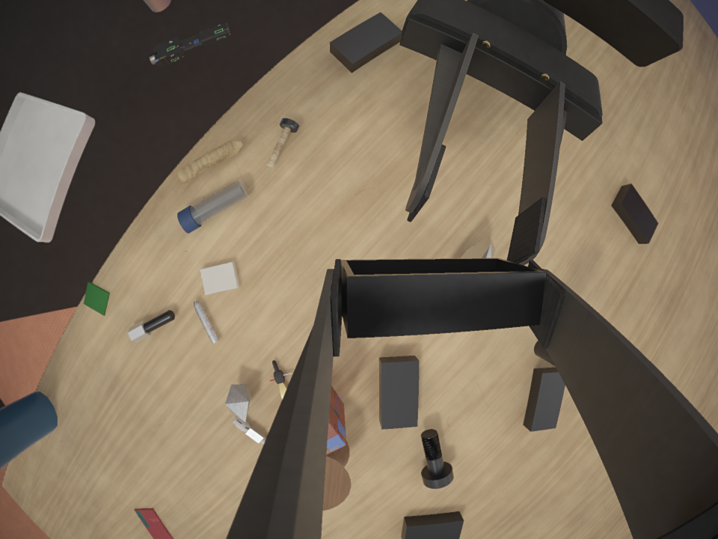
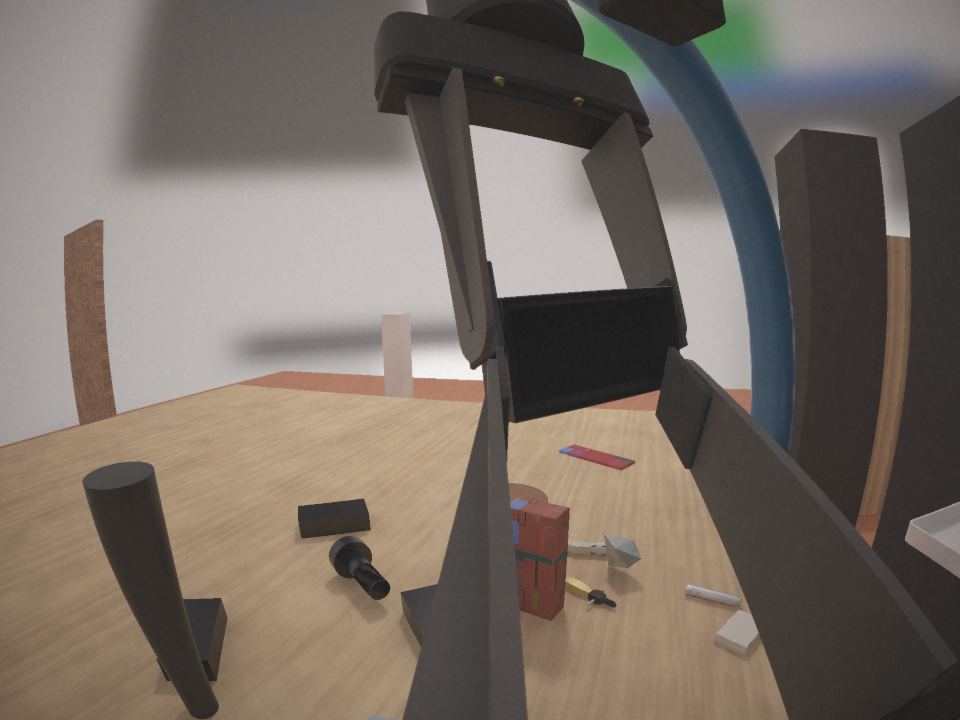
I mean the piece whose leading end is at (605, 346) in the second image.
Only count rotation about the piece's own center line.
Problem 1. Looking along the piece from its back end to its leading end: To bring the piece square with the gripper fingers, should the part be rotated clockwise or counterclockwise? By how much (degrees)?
6° counterclockwise
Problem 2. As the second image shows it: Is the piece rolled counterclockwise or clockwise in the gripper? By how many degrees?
6° counterclockwise
